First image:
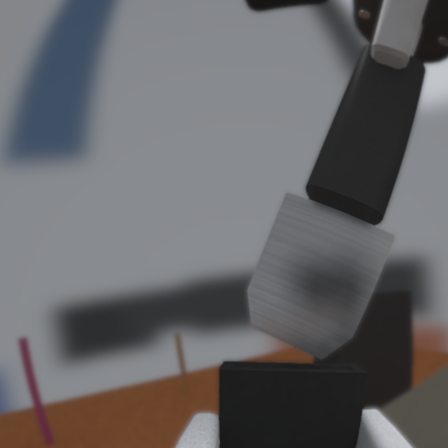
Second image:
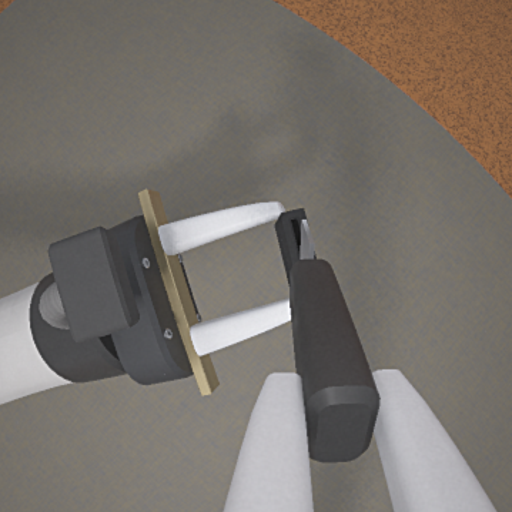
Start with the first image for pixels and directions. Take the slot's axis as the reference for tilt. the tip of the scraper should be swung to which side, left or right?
right
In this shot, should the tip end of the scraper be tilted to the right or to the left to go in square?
It should be tilted to the right.
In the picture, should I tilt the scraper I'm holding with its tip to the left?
No
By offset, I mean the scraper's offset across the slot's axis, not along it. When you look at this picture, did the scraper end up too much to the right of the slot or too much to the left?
left
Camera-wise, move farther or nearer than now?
Farther
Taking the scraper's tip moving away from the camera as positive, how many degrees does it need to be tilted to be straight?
-5°
